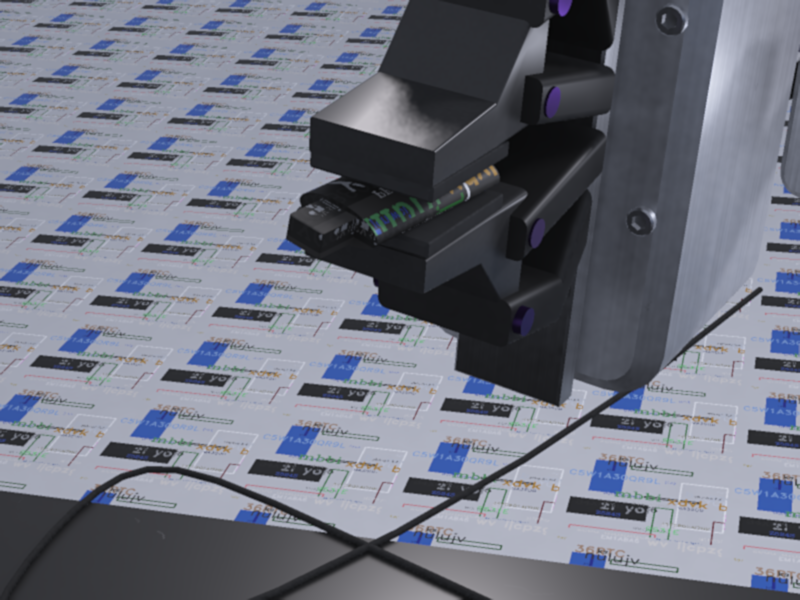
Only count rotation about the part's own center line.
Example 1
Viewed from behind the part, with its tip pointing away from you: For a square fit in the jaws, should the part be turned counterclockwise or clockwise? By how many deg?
Clockwise, 9 degrees
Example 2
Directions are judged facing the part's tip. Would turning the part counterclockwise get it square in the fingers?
Yes
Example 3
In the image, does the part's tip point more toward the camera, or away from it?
Toward
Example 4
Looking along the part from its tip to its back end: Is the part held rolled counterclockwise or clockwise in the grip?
Clockwise
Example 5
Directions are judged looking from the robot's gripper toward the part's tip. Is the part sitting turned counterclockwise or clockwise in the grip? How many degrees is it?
Counterclockwise, 9 degrees
